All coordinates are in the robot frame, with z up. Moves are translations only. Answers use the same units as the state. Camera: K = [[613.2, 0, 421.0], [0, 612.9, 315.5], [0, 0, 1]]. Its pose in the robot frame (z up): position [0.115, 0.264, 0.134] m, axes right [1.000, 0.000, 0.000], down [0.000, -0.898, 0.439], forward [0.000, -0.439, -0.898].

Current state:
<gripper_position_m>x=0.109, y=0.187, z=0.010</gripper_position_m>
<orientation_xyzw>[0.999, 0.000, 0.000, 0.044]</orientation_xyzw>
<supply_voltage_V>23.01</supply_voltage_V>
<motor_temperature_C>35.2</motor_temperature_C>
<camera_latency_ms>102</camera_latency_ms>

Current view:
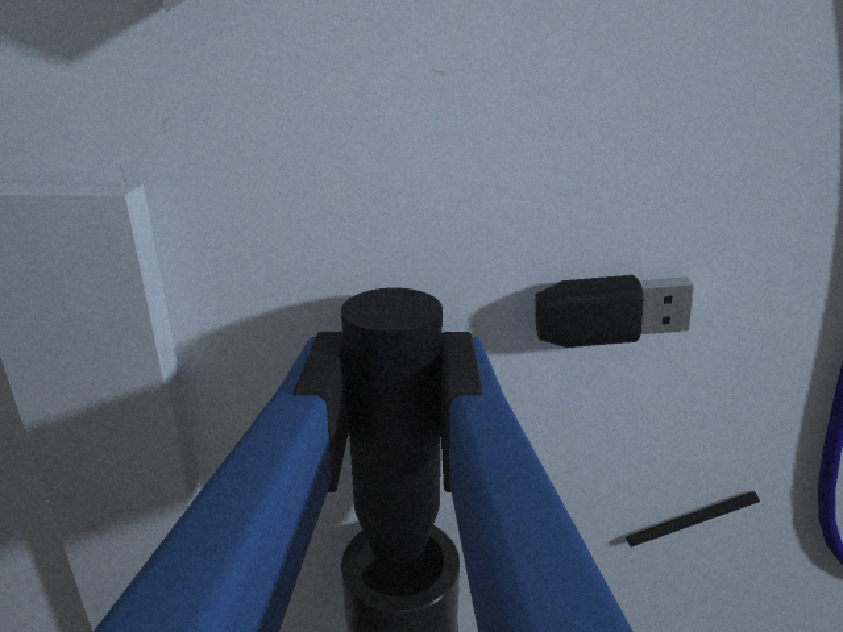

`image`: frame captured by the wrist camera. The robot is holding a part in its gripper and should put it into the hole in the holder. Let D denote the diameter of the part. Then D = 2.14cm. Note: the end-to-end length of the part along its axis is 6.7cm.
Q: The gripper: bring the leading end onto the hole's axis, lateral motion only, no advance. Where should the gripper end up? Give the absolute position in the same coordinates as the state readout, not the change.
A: x=0.110, y=0.187, z=0.010
